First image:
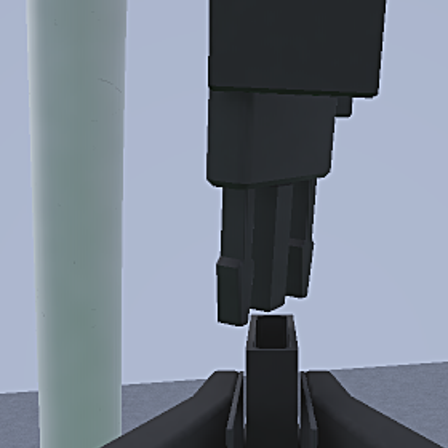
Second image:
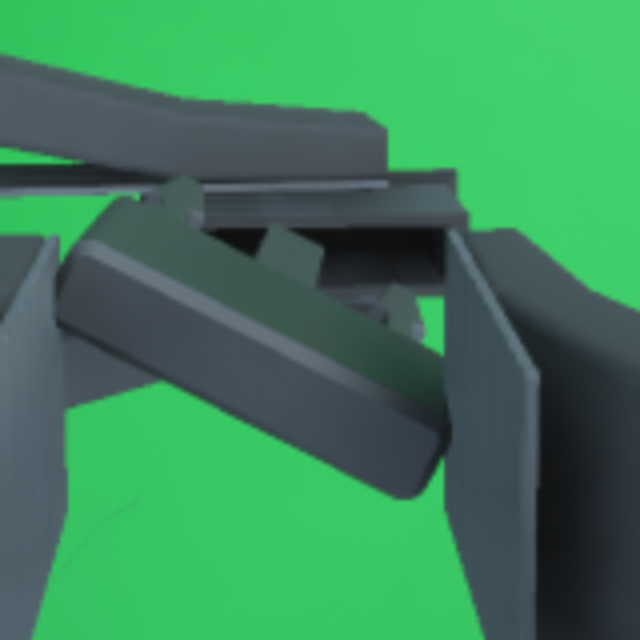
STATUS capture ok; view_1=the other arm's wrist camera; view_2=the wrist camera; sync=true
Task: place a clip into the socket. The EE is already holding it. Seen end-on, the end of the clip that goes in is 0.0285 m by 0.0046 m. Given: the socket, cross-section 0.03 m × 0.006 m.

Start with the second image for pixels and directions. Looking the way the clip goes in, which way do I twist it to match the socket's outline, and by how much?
Counterclockwise, 27°

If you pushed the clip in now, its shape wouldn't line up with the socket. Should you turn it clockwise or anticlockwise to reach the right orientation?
Turn it anticlockwise.

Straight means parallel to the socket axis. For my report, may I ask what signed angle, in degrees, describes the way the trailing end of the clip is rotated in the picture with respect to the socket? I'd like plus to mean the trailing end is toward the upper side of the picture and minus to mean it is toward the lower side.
-4°

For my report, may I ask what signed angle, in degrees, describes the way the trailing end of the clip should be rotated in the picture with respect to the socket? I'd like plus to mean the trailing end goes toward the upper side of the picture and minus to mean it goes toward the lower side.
+4°

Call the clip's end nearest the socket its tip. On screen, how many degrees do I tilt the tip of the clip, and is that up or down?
4°, down

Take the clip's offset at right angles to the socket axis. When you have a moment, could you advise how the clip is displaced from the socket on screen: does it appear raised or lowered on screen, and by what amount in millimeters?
Raised, 1.1 mm

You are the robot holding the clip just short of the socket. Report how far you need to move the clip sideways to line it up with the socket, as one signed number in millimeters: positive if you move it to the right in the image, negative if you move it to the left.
+1.9 mm

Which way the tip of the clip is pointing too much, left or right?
It points too much to the right.

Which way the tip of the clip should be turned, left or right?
It should be turned to the left.

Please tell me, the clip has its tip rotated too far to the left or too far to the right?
Too far to the right.

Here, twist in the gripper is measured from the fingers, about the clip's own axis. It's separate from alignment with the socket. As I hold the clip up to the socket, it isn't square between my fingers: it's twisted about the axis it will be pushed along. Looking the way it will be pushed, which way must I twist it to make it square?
Counterclockwise

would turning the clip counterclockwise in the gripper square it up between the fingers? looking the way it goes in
yes
